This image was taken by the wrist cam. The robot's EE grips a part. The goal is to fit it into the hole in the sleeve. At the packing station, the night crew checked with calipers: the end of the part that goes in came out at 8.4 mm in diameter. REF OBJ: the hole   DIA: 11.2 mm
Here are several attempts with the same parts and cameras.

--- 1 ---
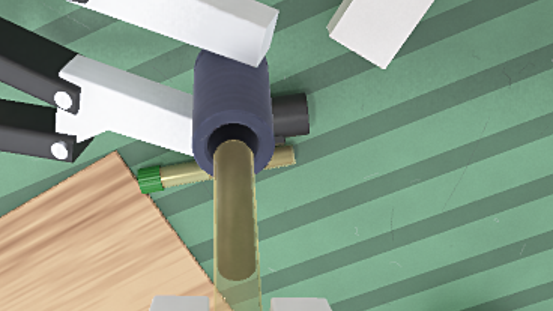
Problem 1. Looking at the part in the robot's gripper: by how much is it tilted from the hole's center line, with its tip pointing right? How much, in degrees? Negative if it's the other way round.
0.0

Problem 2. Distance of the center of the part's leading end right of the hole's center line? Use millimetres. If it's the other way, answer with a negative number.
0

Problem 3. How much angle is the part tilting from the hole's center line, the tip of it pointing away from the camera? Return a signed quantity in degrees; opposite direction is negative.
0.0

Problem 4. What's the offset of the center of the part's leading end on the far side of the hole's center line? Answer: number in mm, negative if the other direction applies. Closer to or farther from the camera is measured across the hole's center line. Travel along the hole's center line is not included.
0
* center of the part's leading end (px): (233, 155)

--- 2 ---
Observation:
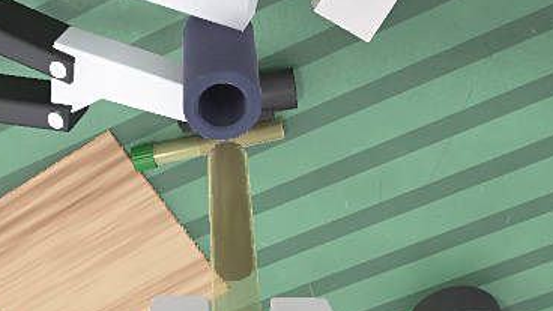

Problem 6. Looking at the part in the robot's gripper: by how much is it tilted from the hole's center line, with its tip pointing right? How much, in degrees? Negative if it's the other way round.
0.0

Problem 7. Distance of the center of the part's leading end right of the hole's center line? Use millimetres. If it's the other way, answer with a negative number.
1

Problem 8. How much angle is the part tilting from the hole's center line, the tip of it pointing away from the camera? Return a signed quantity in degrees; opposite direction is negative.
0.4

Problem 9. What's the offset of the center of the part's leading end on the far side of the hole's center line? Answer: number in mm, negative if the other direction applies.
1
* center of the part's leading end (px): (227, 156)

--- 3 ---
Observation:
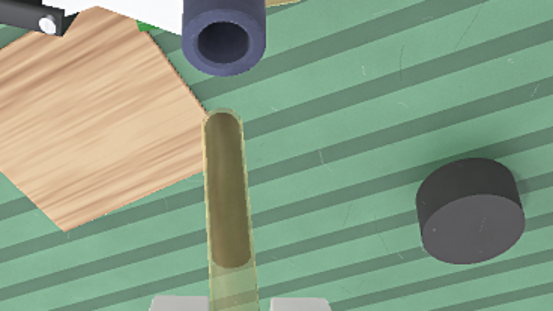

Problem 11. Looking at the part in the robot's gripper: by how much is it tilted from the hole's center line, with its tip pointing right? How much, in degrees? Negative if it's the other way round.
-3.6

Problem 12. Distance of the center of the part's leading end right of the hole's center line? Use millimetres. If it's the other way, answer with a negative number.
0

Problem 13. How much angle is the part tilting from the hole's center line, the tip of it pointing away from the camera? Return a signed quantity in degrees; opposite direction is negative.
5.1

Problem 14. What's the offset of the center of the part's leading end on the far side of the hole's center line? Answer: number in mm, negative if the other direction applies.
5
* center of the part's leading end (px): (221, 121)

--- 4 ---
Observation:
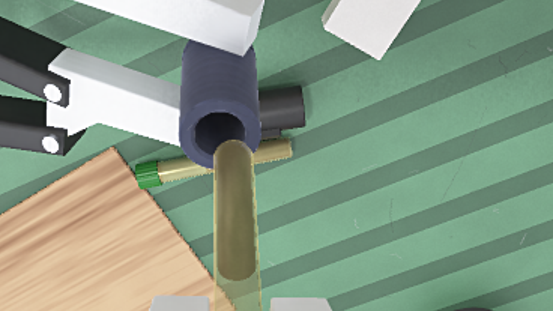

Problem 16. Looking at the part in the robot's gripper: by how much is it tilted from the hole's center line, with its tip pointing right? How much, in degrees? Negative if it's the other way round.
0.0

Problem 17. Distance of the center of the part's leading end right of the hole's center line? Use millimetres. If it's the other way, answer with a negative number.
3

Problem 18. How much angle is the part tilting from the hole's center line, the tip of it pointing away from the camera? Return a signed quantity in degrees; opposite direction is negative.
0.0

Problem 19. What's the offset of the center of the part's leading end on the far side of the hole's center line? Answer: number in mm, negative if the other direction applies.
1
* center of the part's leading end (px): (233, 155)

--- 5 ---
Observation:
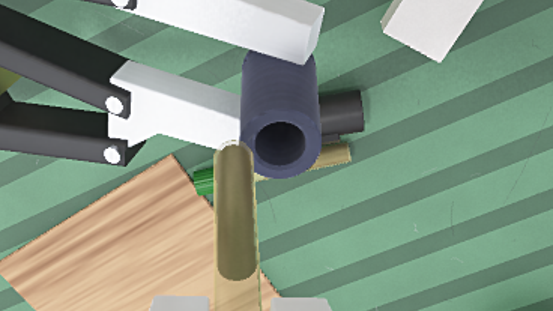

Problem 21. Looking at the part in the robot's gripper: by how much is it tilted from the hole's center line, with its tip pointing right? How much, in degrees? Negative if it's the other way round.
-2.5

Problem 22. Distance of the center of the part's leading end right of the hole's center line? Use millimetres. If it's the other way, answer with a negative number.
-10

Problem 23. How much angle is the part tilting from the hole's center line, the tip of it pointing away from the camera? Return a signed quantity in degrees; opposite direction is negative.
-0.2

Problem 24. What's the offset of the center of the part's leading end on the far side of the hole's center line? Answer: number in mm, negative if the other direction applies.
-1
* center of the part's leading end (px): (233, 155)
